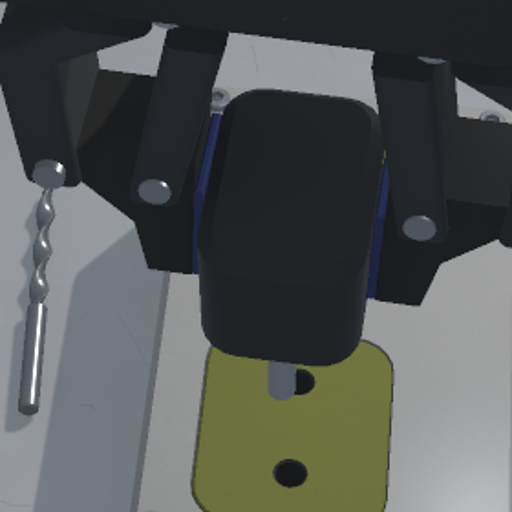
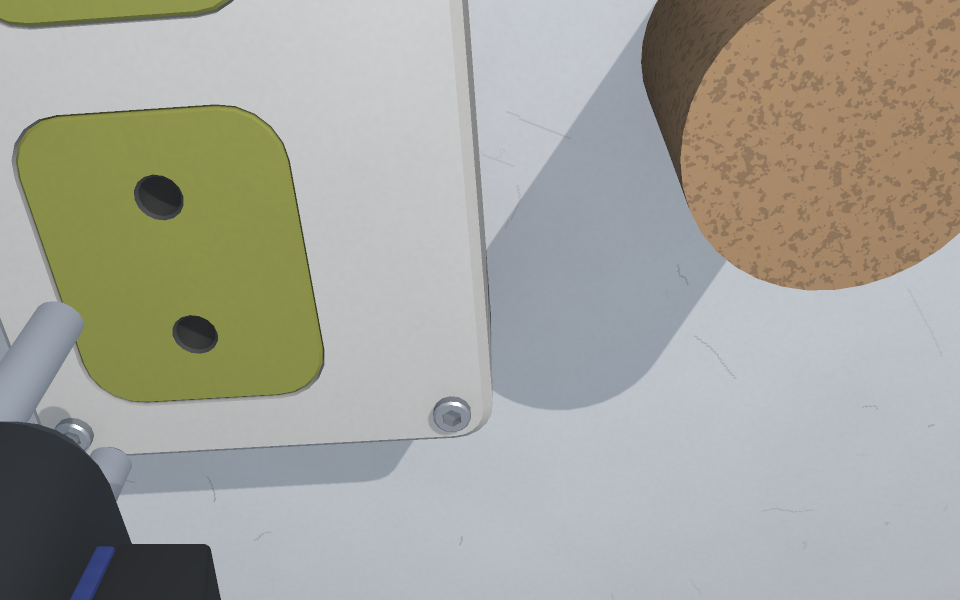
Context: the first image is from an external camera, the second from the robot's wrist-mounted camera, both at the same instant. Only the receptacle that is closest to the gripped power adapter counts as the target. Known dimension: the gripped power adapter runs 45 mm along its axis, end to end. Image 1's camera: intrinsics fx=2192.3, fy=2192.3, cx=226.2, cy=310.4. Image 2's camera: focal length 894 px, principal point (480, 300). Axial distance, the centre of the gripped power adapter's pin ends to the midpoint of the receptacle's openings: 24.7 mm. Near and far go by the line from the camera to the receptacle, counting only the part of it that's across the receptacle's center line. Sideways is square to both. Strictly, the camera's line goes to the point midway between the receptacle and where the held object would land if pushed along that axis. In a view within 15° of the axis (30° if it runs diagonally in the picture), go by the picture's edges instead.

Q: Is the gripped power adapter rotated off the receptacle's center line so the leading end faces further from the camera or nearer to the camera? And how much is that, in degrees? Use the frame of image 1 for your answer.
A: Further, 7 deg

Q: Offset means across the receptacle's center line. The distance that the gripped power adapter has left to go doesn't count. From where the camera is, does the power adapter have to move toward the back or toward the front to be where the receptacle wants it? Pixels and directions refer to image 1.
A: back

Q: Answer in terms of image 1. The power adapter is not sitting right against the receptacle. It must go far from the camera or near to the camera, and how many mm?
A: Far from the camera, by 1 mm.

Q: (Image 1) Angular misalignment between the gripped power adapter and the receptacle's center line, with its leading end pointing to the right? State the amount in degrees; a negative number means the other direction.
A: 2

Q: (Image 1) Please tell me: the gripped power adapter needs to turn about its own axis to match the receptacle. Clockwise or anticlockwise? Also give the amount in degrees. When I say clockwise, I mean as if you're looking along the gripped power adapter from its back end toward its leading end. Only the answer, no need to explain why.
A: Anticlockwise, 4 deg

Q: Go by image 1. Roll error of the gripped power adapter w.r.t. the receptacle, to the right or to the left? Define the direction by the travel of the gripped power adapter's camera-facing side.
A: Left
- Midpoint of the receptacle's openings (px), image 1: (294, 426)
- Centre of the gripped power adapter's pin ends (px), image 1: (290, 338)
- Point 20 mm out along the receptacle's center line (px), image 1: (300, 353)
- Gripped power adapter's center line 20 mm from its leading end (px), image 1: (291, 270)
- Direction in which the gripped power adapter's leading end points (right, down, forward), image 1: [0.02, 0.52, 0.85]
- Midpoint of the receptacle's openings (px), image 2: (177, 269)
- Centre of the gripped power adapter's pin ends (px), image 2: (88, 391)
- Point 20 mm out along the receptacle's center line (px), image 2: (121, 358)
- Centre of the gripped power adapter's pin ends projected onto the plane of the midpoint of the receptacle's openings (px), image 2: (164, 275)
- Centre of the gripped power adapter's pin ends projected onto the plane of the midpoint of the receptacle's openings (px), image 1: (283, 429)
